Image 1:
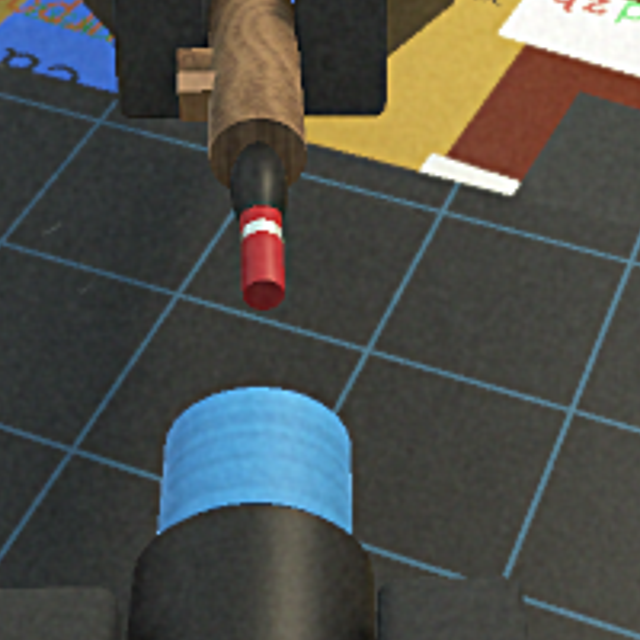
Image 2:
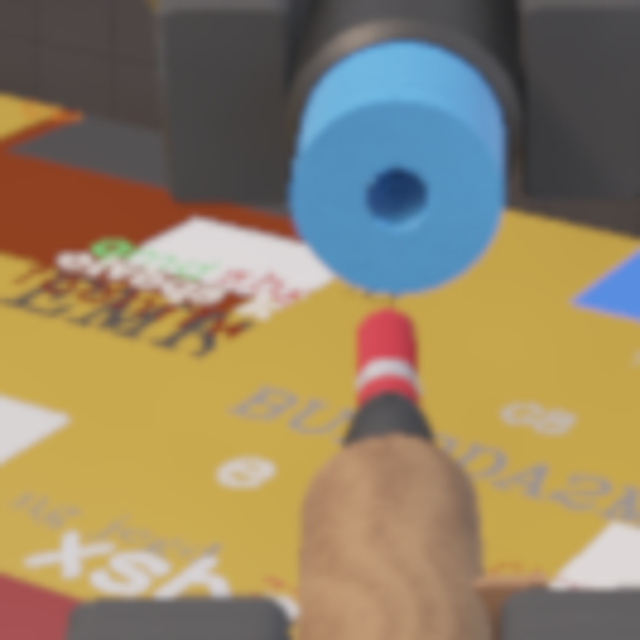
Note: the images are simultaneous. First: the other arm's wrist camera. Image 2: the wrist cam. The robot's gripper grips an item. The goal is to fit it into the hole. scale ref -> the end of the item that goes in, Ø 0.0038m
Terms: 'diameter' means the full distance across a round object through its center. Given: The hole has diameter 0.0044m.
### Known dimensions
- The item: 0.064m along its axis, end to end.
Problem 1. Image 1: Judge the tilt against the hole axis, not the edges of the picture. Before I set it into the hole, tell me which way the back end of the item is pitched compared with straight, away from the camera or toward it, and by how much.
Away from the camera by 2°
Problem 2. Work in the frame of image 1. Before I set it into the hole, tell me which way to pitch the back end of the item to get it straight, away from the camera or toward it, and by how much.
Toward the camera by 2°
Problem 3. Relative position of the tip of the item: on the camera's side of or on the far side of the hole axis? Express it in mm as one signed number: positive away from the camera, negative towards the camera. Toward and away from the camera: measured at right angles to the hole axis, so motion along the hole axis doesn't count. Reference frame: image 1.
1
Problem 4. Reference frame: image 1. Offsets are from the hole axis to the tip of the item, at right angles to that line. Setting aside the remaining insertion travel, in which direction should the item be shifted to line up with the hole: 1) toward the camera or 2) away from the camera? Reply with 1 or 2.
1
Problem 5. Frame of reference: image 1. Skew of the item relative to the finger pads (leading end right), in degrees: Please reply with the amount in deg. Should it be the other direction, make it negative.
3
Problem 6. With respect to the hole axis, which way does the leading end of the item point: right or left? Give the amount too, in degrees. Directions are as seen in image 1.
right, 3 deg
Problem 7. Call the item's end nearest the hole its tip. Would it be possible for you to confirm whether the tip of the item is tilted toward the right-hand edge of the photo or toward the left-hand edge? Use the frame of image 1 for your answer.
It is tilted toward the right-hand edge.
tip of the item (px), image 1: [264, 295]
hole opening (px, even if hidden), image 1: [258, 450]
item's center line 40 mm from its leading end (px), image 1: [253, 48]
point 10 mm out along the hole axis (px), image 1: [261, 358]
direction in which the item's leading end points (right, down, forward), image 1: [0.11, 0.58, -0.81]
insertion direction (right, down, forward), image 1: [0.06, 0.61, -0.79]
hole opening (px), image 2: [397, 198]
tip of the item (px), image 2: [386, 334]
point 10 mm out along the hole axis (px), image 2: [391, 259]
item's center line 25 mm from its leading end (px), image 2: [391, 563]
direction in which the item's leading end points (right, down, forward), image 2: [-0.11, -0.31, 0.94]
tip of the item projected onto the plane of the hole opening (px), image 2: [397, 212]
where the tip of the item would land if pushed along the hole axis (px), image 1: [258, 459]
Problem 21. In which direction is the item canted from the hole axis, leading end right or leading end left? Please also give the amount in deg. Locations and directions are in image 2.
left, 3 deg
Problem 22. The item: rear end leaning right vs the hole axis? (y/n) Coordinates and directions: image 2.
yes
